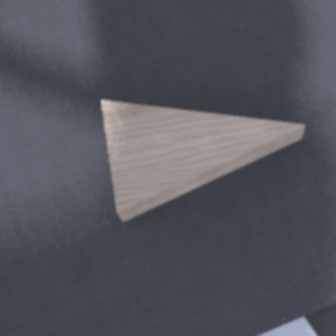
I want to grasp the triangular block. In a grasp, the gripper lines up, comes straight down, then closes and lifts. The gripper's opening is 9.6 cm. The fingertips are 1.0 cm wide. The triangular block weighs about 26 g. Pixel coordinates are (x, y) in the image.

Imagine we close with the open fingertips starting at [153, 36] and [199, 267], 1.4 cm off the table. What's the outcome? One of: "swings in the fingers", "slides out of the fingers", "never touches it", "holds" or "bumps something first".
holds
